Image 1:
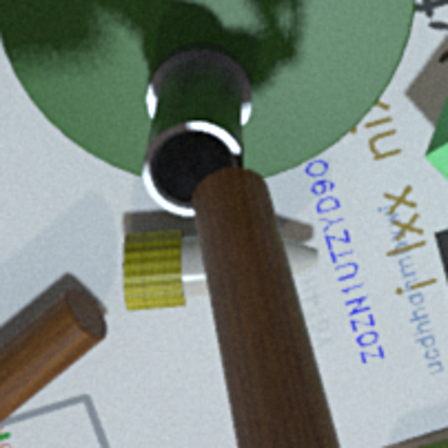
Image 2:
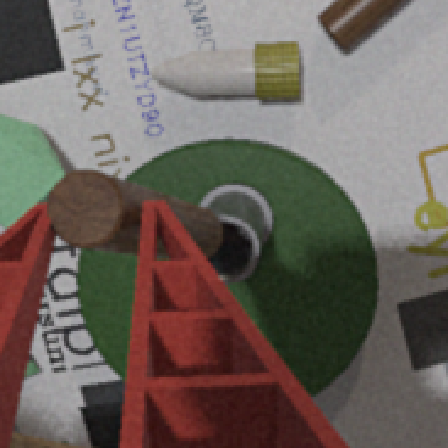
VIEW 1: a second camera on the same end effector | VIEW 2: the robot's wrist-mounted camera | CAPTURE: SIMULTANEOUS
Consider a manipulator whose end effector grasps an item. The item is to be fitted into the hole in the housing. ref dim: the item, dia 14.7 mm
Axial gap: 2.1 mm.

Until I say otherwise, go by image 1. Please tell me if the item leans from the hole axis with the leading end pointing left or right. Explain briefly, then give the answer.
Leading end at (230, 195)
50 mm back along its center line: (277, 400)
If it were straight, that would be at (228, 337)
The difference has a component of 54.8 px right
At about 6.61 px/mm, that's 54.8 / 6.61 = 8.3 mm
Its rear end leans asin(8.3 / 50) = 10° that way, so its leading end points left
Final answer: Left
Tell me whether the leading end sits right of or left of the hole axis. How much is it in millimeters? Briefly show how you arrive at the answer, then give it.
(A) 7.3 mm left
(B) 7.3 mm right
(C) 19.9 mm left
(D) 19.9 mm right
Leading end at (230, 195), hole at (193, 169)
Gap along the axis ≈ 2.1 mm
Pushed straight in, it lands at (230, 191)
Its miss has a component of 38.3 px right
Scale that way ≈ 5.27 px/mm
Offset = 38.3 / 5.27 = 7.3 mm
Final answer: B
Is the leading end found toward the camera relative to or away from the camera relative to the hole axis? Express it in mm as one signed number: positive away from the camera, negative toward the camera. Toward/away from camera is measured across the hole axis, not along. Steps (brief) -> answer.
Image 1: leading end at (230, 195), hole at (193, 169)
Image 2: leading end at (195, 233), hole at (223, 250)
Let g be the gap along the axis, d the offset away from image 1's camera, and s the offset to the right in image 1
s ≈ 7.3 mm
In image 1 it looks 4.5 mm out along the axis: 0.39 g + 0.92 d - 0.04 s = 4.5
In image 2 it looks -1.8 mm out along the axis: 0.24 g - 0.94 d + 0.23 s = -1.8
Solving: g = 2.2 mm, d = 4.3 mm
Final answer: 4.3
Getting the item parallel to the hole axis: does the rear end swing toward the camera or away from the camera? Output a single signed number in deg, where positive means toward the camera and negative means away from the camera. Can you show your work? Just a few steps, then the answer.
Leading end at (230, 195)
50 mm back along its center line: (277, 400)
If it were straight, that would be at (228, 337)
The difference has a component of 72.1 px away from the camera
At about 5.91 px/mm, that's 72.1 / 5.91 = 12.2 mm
Its rear end leans asin(12.2 / 50) = 14° that way, so its leading end points toward the camera
Final answer: 14
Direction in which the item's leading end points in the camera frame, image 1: [-0.28, -0.47, 0.84]
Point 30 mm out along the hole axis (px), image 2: (212, 279)
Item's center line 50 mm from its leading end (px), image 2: (135, 220)
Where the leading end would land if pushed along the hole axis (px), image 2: (196, 232)
